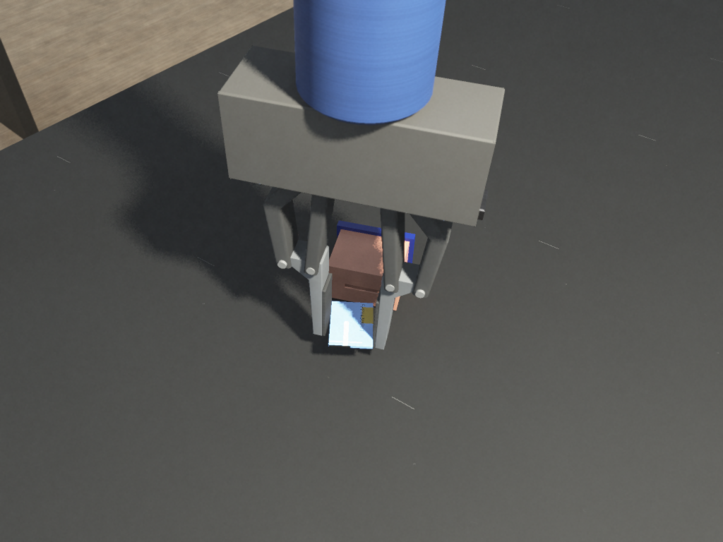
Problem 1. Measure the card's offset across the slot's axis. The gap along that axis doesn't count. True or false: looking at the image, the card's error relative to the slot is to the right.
False

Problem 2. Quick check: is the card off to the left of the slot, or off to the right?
It's off to the left.

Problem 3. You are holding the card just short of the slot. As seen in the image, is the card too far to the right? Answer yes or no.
No

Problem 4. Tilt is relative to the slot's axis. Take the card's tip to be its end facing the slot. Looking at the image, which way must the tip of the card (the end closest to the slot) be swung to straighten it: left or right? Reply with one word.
right

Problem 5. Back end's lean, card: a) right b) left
a

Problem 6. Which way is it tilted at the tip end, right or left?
left

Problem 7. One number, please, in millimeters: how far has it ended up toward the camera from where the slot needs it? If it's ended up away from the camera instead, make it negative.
+6.9 mm

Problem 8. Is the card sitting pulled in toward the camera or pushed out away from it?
Pulled in toward the camera, 6.9 mm.

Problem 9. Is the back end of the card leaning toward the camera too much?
Yes

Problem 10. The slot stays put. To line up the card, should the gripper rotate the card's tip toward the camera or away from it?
Rotate the tip 5° toward the camera.

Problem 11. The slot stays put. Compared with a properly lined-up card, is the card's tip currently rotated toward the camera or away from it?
The tip is rotated 5° away from the camera.
